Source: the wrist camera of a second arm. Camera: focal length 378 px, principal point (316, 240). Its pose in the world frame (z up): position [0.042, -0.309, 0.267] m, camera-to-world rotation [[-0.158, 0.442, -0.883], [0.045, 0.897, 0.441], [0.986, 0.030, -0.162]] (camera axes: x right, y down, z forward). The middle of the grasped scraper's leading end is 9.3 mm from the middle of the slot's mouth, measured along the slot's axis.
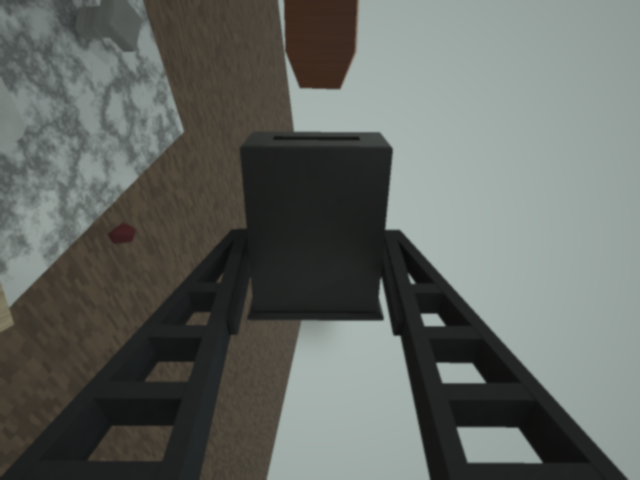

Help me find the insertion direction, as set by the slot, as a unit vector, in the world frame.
[0.00, 1.00, -0.05]
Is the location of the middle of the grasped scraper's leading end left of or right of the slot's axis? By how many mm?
right, 0.7 mm
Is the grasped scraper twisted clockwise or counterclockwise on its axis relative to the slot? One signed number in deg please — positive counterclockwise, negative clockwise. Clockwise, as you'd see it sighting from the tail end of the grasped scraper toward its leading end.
-19
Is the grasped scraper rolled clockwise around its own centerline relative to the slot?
yes
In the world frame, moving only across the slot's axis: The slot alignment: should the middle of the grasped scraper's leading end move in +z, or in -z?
+z
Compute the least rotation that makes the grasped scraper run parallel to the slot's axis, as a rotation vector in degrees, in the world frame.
[0, 0, 0]
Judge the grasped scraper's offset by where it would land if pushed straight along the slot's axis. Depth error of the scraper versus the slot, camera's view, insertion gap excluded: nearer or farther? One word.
farther
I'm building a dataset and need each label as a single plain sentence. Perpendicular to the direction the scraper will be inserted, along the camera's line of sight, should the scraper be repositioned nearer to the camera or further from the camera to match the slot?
It should be repositioned nearer to the camera.
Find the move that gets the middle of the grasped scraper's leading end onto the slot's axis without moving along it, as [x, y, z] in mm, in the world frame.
[11.8, 0.1, 1.1]
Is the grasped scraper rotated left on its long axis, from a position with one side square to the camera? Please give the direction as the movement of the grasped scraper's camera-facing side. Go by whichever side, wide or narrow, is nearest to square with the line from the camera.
yes
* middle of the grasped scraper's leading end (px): (319, 88)
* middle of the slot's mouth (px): (316, 138)
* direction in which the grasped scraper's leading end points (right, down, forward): [0.00, 0.89, 0.45]
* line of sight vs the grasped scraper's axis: 85°
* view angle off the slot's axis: 79°
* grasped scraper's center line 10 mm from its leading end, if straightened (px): (320, 41)
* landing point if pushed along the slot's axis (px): (319, 128)
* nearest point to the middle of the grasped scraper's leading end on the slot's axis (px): (316, 93)
